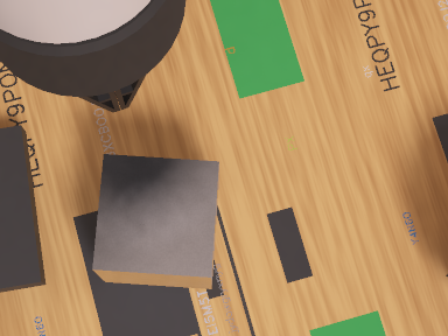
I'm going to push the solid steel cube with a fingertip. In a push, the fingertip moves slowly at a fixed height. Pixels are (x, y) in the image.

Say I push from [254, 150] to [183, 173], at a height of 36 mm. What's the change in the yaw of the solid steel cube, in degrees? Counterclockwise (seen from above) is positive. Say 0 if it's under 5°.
15
